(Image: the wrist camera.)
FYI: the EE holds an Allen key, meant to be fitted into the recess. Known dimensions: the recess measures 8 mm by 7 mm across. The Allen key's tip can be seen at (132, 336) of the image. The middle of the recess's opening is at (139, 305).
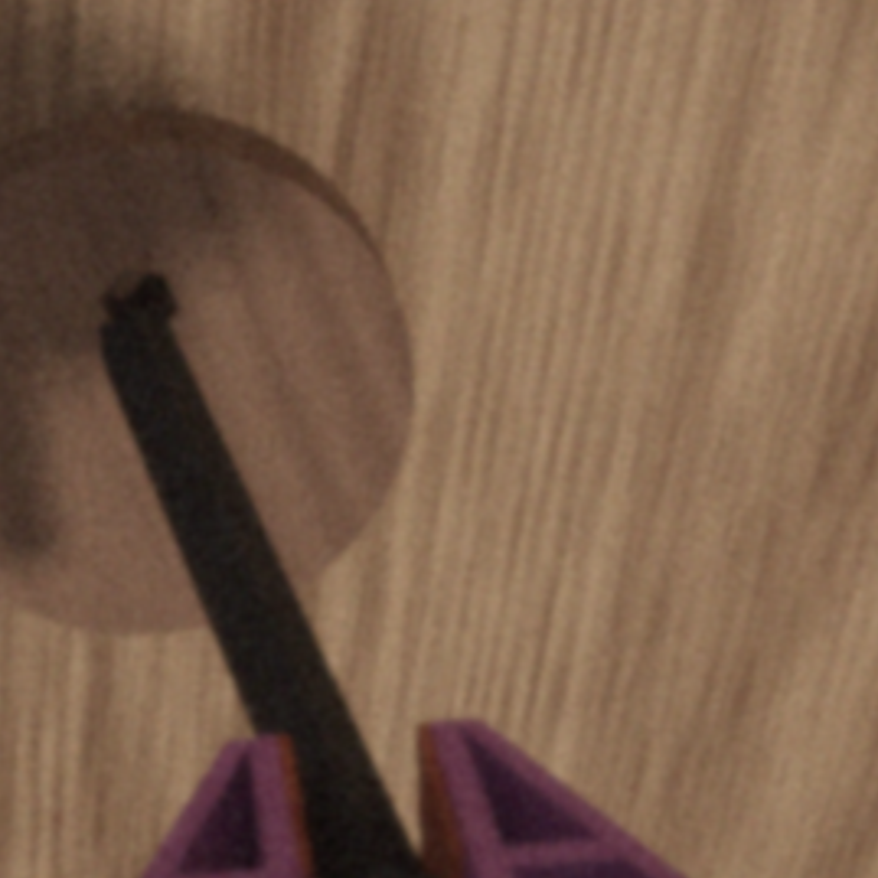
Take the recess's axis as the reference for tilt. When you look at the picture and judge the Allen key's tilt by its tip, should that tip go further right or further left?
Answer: The tip should go further right.
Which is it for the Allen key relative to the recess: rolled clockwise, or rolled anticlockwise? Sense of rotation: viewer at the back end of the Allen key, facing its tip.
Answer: Clockwise
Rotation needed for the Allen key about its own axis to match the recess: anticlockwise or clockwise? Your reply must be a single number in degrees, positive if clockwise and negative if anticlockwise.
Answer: -16
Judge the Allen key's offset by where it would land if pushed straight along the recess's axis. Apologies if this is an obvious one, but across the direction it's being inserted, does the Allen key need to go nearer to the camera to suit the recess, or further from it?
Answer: further
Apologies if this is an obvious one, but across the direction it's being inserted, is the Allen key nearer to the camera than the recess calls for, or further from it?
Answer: nearer
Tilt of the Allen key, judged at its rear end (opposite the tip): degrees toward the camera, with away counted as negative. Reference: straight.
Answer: -10°
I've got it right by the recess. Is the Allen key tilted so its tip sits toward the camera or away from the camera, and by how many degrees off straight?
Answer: Tip toward the camera, 10°
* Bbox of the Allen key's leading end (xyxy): [102, 308, 162, 363]
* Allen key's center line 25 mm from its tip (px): (200, 492)
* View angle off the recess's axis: 23°
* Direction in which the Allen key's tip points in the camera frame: [-0.23, -0.62, 0.75]
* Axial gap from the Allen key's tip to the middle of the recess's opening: 15.3 mm
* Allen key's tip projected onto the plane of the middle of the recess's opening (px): (127, 274)
